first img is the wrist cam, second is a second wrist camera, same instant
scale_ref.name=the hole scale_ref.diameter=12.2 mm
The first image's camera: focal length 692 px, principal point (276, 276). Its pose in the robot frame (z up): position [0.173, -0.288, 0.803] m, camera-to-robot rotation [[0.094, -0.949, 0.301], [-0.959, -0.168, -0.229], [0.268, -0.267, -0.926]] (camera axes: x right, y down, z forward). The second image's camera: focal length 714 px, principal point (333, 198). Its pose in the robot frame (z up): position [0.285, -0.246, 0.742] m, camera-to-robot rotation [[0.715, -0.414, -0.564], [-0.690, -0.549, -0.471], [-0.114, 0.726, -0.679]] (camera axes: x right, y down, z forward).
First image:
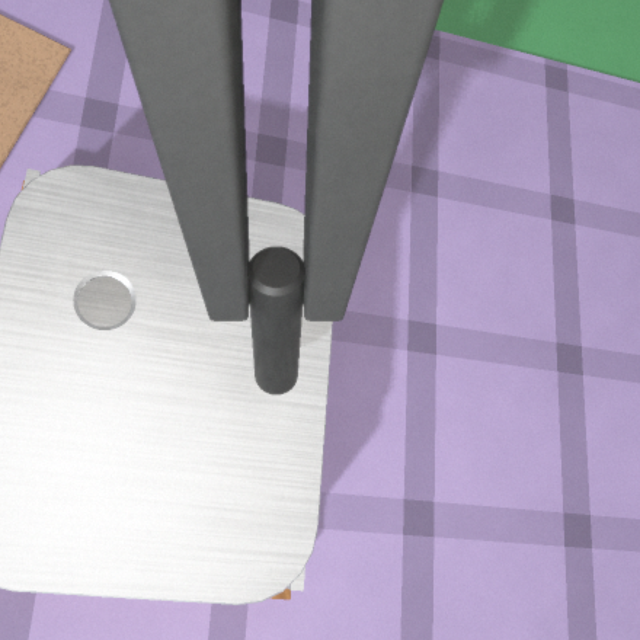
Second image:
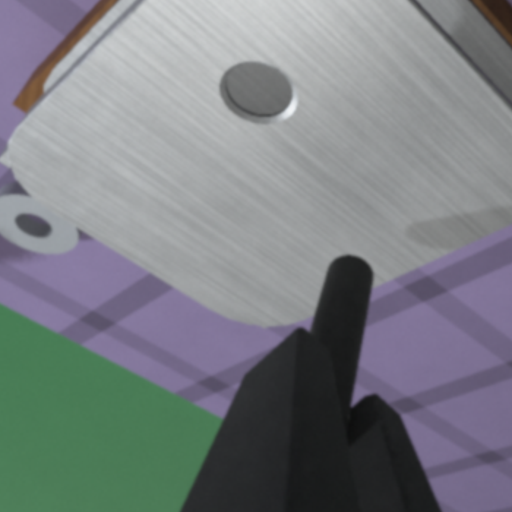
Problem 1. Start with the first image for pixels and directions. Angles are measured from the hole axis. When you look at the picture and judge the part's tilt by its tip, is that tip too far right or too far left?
The tip is too far right.

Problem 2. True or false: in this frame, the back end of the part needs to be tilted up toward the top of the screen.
False

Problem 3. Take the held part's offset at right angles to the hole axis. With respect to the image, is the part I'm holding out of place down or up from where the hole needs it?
down

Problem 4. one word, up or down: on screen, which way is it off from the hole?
down
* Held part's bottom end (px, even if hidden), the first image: (276, 376)
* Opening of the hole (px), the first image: (105, 300)
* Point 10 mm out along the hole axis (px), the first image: (106, 289)
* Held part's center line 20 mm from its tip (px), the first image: (276, 338)
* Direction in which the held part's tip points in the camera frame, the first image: [0.00, 0.51, 0.86]
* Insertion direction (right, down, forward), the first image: [-0.27, 0.27, 0.93]
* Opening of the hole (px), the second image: (258, 94)
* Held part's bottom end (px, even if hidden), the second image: (350, 272)
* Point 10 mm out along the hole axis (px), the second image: (247, 131)
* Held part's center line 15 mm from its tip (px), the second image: (341, 314)
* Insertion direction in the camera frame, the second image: [0.11, -0.73, 0.68]
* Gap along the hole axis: 9.0 mm
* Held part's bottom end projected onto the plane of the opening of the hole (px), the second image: (354, 239)
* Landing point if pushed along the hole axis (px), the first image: (266, 381)
